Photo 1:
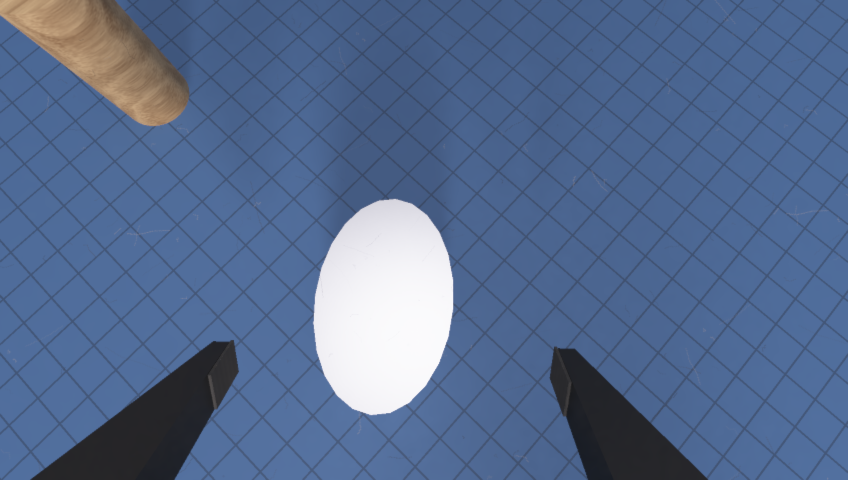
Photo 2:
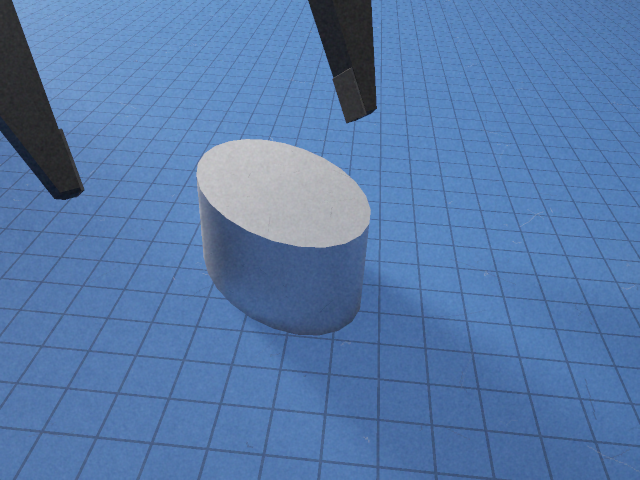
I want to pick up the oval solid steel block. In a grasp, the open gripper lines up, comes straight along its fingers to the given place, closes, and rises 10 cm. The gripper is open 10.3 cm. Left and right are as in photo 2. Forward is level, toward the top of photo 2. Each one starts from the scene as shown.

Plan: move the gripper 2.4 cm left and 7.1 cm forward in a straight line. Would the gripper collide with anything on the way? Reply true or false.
false

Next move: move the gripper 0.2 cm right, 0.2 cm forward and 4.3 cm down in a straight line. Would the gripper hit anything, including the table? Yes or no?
Yes

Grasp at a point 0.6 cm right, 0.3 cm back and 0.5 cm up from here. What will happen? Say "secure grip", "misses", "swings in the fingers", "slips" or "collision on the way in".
misses

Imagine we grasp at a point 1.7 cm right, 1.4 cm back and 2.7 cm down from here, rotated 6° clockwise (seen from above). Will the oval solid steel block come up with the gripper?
Yes

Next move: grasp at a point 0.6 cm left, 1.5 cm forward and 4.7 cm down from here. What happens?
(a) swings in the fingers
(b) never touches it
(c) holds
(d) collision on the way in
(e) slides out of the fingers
d

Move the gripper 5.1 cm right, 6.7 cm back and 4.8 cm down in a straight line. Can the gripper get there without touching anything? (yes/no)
no

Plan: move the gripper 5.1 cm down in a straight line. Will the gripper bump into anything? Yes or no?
Yes

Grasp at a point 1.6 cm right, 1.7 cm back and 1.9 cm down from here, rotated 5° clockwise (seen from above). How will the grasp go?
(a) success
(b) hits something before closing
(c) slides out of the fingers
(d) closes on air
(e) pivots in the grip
a

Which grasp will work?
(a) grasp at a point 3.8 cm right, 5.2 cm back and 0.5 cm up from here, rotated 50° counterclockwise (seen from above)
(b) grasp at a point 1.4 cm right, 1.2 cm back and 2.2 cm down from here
(b)

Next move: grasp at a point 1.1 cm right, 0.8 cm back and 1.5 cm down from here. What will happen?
It's held firmly, and lifts cleanly.

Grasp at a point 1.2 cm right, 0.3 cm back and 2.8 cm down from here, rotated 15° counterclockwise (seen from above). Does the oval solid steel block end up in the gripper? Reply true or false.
true

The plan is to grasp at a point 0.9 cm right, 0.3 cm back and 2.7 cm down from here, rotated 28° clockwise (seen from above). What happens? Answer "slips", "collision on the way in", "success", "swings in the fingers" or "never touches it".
success
